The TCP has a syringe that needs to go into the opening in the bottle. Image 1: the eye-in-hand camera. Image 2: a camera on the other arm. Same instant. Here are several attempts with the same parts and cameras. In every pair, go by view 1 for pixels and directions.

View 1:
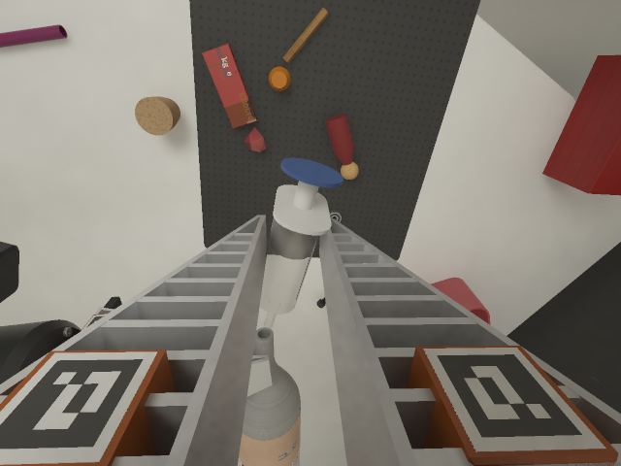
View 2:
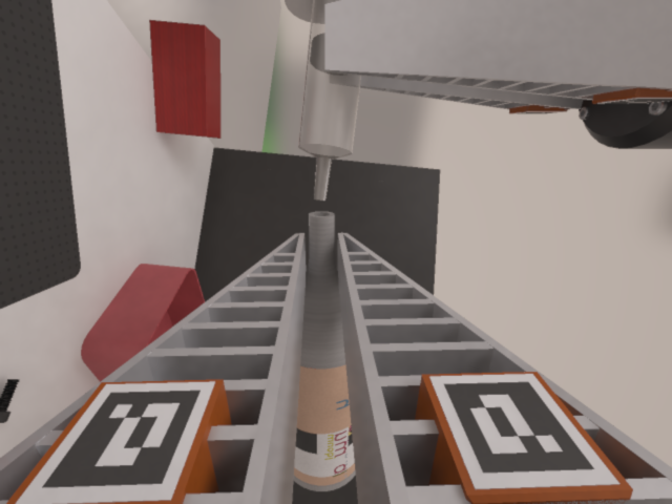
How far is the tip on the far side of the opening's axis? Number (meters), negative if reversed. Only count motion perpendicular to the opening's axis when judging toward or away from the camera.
+0.0007

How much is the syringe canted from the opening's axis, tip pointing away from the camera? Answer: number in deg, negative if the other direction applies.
+7
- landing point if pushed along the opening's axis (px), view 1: (268, 332)

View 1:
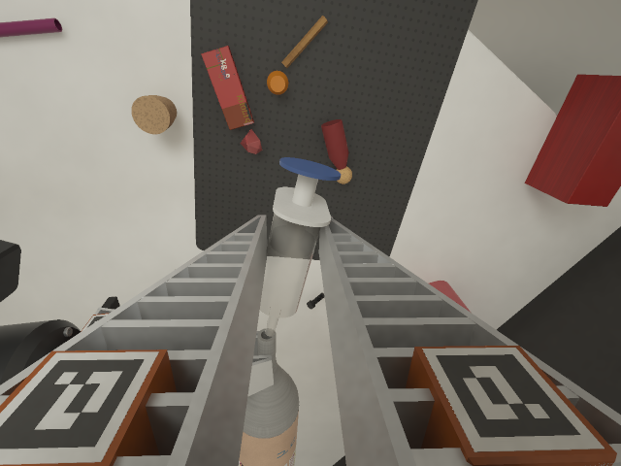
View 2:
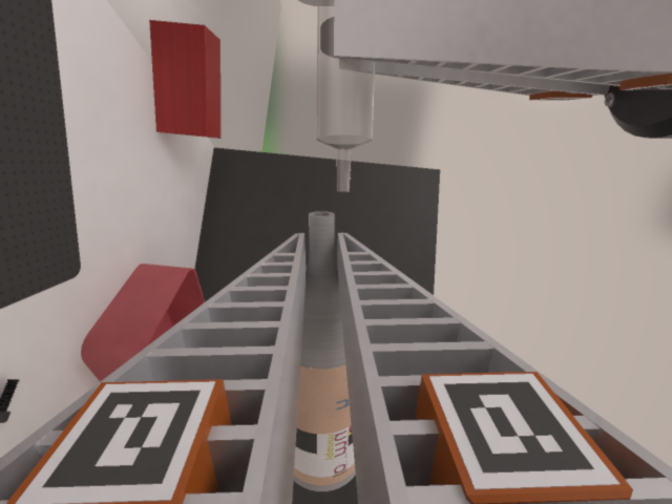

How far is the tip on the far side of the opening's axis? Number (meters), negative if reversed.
-0.0079
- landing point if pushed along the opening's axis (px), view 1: (269, 345)

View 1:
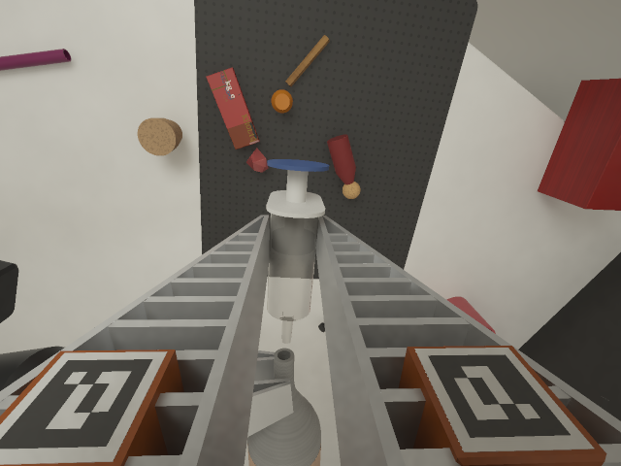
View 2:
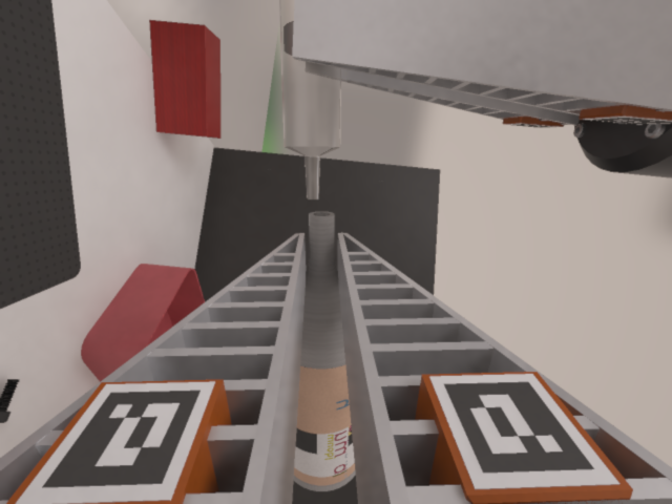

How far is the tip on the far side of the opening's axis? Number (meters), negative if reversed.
+0.0034

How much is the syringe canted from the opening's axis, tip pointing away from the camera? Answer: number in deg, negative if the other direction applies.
0
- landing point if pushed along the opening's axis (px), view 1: (286, 350)

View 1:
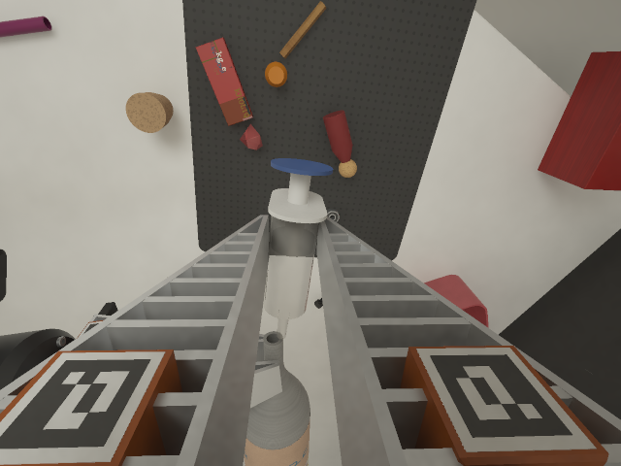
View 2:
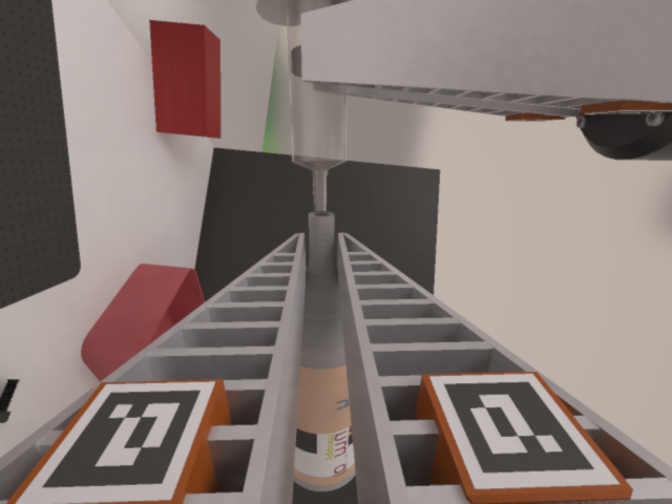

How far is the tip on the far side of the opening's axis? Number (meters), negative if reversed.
+0.0007

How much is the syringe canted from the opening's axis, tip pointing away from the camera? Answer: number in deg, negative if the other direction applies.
-1
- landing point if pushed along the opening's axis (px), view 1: (281, 336)

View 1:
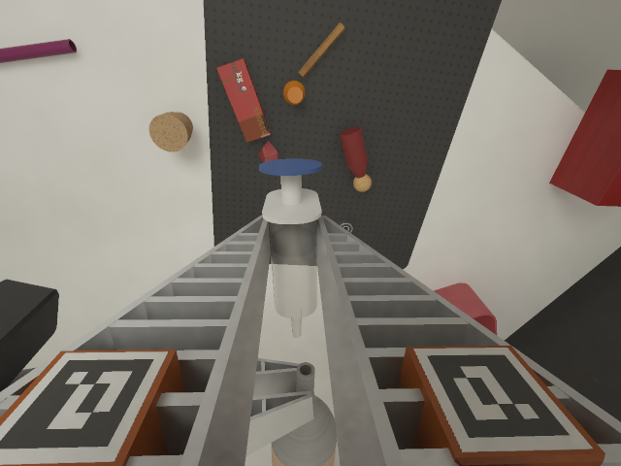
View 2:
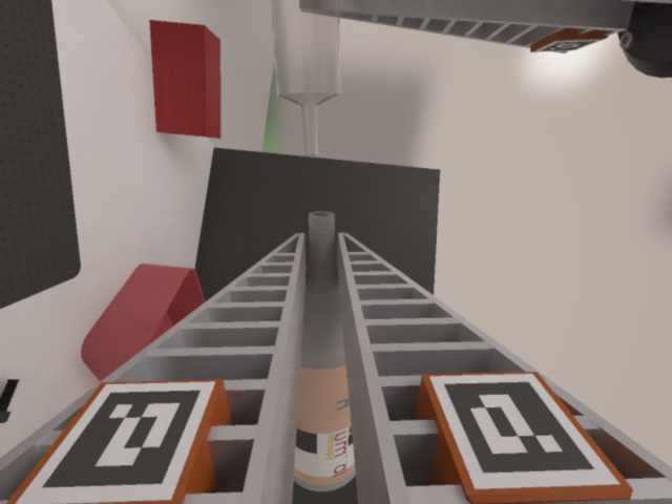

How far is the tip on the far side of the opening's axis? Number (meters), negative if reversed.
+0.0026

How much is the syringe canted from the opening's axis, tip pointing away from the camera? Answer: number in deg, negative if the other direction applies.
-2
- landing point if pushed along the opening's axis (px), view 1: (296, 365)

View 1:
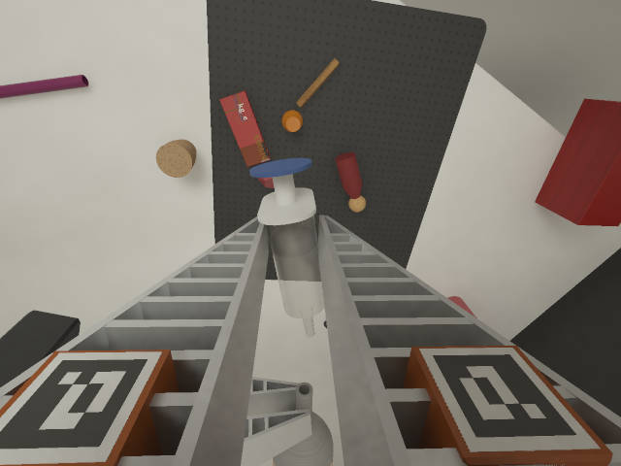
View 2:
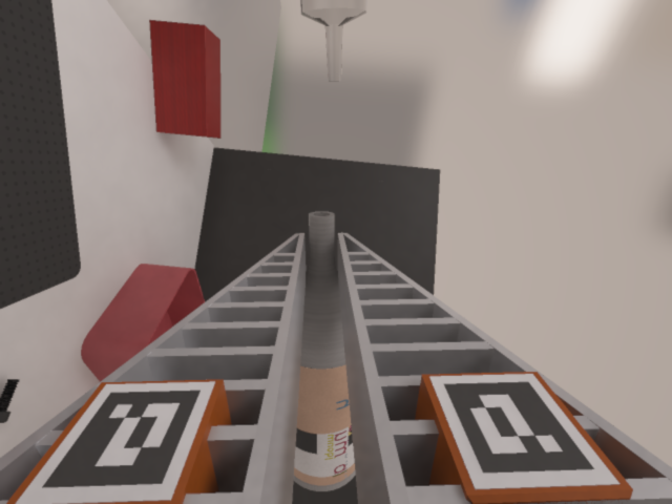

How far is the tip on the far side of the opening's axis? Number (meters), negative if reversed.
-0.0042

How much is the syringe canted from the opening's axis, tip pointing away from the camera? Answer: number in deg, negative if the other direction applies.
0
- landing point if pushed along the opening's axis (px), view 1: (308, 396)
